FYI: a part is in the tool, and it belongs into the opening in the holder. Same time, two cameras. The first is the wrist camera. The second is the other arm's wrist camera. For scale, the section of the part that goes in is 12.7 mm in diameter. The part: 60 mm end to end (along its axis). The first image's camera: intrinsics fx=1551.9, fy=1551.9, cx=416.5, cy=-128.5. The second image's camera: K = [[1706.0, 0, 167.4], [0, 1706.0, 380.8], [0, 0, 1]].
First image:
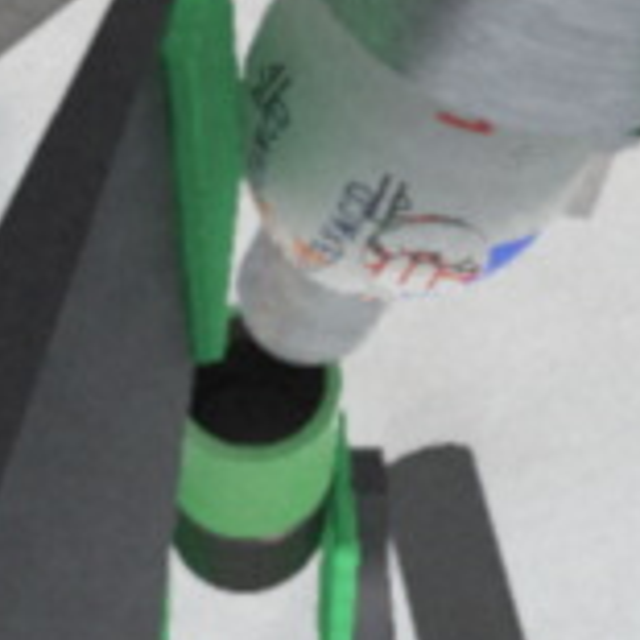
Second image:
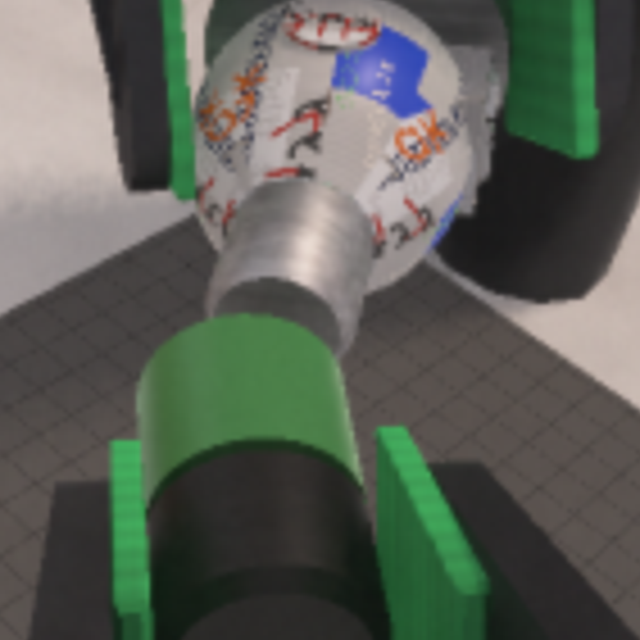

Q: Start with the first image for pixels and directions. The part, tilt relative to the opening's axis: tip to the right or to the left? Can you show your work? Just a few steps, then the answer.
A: Tip at (299, 306)
30 mm back along its center line: (425, 88)
If it were straight, that would be at (317, 76)
The difference has a component of 109.6 px to the right
At about 13.53 px/mm, that's 109.6 / 13.53 = 8.1 mm
Its rear end leans asin(8.1 / 30) = 16° that way, so its tip points to the left
Answer: left

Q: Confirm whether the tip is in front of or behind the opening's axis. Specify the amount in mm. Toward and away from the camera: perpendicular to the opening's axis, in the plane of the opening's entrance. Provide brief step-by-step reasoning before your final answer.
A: The first image: tip at (299, 306), opening at (253, 378)
The second image: tip at (275, 330), opening at (239, 396)
Let g be the gap along the axis, d the offset away from the first image's camera, and s the offset to the right in the first image
s ≈ 3.7 mm
In the first image it looks 5.9 mm out along the axis: 0.51 g + 0.86 d - 0.02 s = 5.9
In the second image it looks 5.0 mm out along the axis: 0.65 g - 0.76 d - 0.04 s = 5.0
Solving: g = 9.5 mm, d = 1.3 mm
Answer: behind, 1.3 mm

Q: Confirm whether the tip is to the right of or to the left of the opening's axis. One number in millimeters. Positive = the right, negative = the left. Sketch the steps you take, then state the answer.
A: Tip at (299, 306), opening at (253, 378)
Gap along the axis ≈ 9.5 mm
Pushed straight in, it lands at (295, 366)
Its miss has a component of 40.9 px to the right
Scale that way ≈ 11.19 px/mm
Offset = 40.9 / 11.19 = 3.7 mm
Answer: 3.7
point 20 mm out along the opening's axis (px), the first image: (259, 246)
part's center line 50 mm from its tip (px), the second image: (360, 36)
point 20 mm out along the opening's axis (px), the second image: (220, 246)
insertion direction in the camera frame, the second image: [0.05, 0.64, -0.77]
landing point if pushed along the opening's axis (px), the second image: (287, 405)
